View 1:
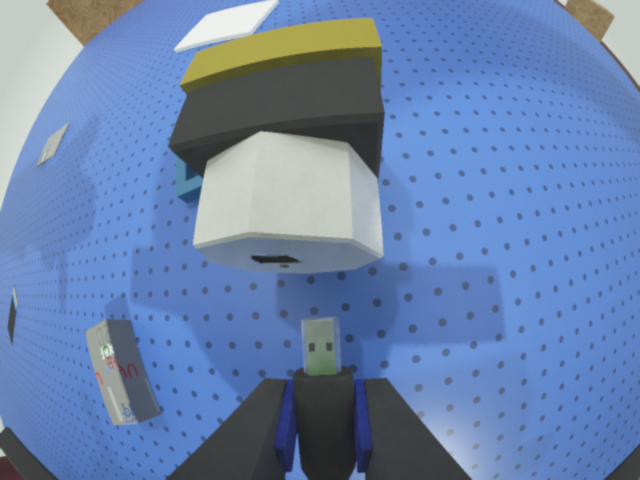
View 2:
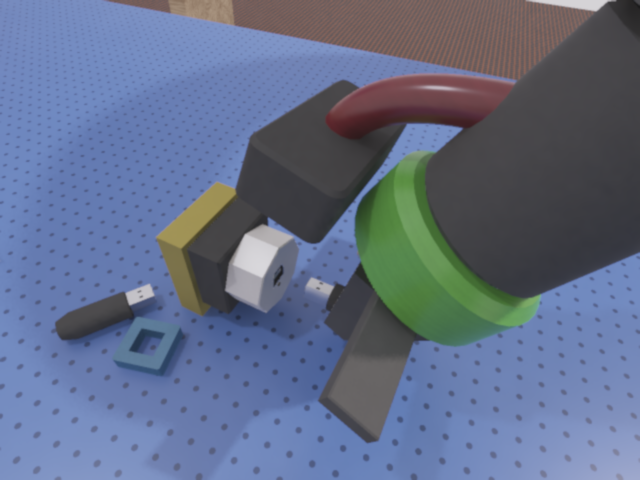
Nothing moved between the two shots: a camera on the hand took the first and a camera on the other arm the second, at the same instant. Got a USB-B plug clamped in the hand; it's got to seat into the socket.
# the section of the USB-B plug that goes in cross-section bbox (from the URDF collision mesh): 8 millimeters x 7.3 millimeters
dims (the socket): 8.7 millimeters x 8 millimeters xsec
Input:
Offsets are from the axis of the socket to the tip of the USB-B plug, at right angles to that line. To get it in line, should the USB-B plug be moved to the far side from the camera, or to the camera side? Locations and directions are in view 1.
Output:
To the camera side, 8.0 mm.
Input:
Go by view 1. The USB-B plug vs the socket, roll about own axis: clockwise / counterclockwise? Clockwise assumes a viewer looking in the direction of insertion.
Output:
clockwise
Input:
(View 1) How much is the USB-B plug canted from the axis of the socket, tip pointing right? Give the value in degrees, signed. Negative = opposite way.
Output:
-2.7
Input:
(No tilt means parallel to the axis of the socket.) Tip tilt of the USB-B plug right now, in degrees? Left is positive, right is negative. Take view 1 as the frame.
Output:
+2.7°
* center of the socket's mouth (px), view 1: (274, 259)
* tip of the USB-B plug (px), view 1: (320, 318)
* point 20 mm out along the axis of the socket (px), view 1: (273, 365)
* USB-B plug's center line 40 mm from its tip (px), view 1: (328, 470)
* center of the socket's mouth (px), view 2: (278, 274)
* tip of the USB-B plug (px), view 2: (307, 286)
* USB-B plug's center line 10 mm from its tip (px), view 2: (327, 294)
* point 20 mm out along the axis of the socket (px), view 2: (318, 292)
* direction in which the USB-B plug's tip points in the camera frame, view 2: [-0.91, -0.35, 0.22]
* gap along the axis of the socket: 11.3 mm
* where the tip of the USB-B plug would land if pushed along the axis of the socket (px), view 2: (286, 277)
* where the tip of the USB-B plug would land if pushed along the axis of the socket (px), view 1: (319, 266)
